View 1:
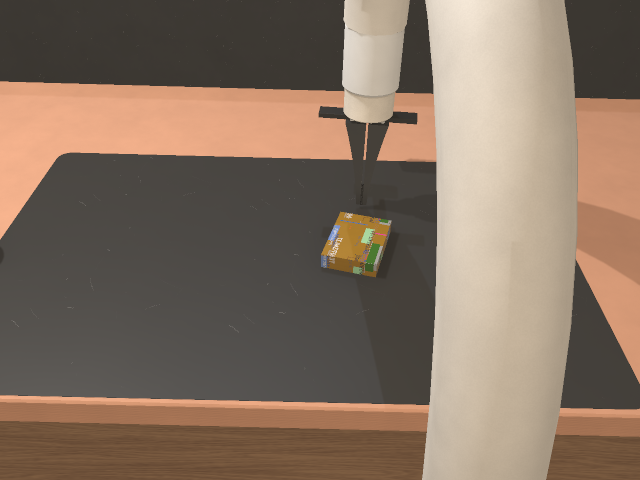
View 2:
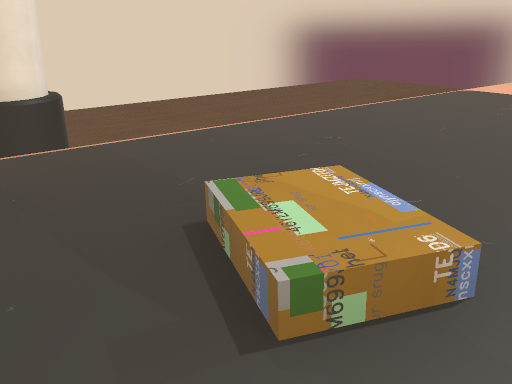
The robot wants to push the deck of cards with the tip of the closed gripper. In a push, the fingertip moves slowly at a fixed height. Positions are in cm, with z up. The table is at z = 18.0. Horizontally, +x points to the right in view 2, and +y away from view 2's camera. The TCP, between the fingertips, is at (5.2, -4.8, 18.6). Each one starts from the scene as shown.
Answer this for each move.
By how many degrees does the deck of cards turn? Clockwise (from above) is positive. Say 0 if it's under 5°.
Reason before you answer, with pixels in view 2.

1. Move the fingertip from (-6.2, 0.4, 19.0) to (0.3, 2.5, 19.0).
Center of mass: (317, 229)
Path: (85, 264) to (290, 231)
The line of the push goes through the center of mass.
That leaves almost no lever to turn it.
Answer: 0

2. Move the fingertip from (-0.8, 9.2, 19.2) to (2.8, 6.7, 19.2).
Center of mass: (317, 229)
Path: (257, 171) to (342, 185)
Looking along the push, its line passes 4.0 cm left of the center of mass.
Pushing on the left turns it clockwise.
Answer: 15

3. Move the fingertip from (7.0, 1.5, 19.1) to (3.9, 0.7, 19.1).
Center of mass: (317, 229)
Path: (498, 235) to (410, 248)
Looking along the push, its line passes 2.7 cm left of the center of mass.
Pushing on the left turns it clockwise.
Answer: 15

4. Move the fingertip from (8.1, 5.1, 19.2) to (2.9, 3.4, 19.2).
Center of mass: (317, 229)
Path: (482, 194) to (361, 213)
The line of the push goes through the center of mass.
That leaves almost no lever to turn it.
Answer: 0

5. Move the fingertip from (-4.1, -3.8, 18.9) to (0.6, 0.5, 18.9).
Center of mass: (317, 229)
Path: (116, 353) to (305, 261)
Looking along the push, its line passes 1.3 cm right of the center of mass.
Pushing on the right turns it counterclockwise.
Answer: -17

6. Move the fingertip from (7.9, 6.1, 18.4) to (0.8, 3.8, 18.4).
Center of mass: (317, 229)
Path: (465, 204) to (301, 230)
Looking along the push, its line passes 1.0 cm right of the center of mass.
Pushing on the right turns it counterclockwise.
Answer: -24
